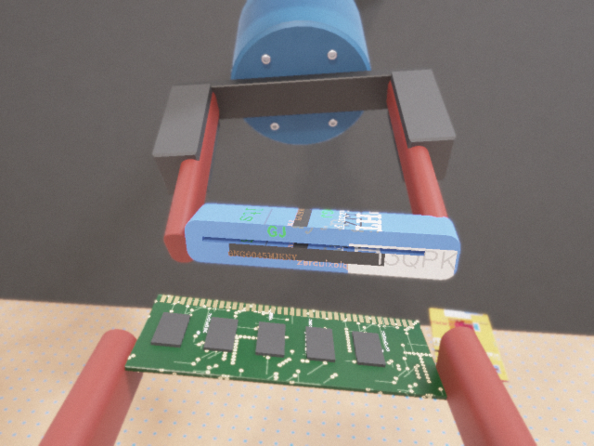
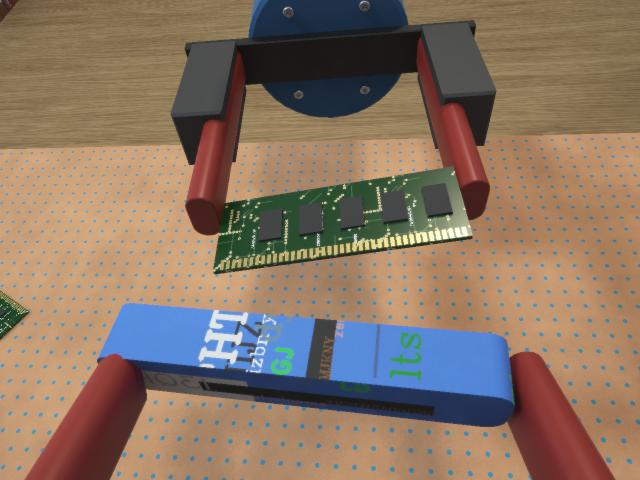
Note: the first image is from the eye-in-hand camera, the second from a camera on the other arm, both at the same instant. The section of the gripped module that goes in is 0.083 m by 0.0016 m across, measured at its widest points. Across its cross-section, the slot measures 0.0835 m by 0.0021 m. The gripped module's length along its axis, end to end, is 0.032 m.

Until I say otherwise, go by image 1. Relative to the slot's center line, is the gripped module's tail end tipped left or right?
right

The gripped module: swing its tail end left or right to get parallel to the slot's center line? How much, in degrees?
left, 9 degrees

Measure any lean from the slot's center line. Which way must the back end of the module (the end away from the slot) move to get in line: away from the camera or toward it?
Away from the camera

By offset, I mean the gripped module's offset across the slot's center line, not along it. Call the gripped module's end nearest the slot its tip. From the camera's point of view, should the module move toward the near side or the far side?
Toward the near side.

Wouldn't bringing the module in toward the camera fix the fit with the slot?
Yes

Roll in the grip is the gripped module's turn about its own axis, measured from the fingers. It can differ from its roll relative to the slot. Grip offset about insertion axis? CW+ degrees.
+8°

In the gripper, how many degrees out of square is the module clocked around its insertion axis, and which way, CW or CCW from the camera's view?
8° CW

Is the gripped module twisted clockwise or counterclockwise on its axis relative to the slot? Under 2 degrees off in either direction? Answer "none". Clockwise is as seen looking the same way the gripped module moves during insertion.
clockwise
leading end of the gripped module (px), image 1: (290,309)
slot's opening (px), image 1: (309,246)
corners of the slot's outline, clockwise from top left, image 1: (205,236), (420,250), (420,255), (206,241)
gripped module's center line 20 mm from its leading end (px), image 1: (289,352)
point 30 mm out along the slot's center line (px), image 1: (297,290)
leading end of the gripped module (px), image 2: (338,256)
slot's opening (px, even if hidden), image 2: (314,333)
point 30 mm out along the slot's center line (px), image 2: (329,247)
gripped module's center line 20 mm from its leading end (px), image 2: (336,210)
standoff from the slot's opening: 31.5 mm
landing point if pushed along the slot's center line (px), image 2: (324,345)
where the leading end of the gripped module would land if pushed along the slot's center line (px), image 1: (303,260)

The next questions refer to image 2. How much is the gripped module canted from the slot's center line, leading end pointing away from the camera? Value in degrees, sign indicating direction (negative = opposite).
-1

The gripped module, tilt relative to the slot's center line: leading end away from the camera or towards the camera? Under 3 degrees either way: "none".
none
